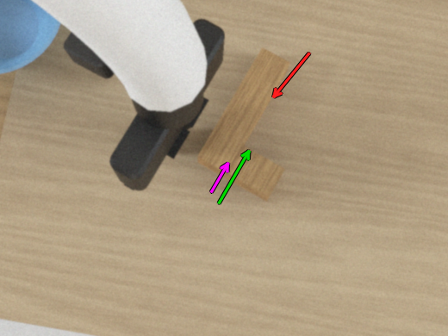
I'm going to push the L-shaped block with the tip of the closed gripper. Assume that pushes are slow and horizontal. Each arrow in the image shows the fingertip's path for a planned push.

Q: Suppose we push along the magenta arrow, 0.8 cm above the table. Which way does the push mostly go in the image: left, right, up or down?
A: up

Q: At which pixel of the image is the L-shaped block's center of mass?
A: [246, 128]

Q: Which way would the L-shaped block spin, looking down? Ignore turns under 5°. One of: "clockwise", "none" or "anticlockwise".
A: none
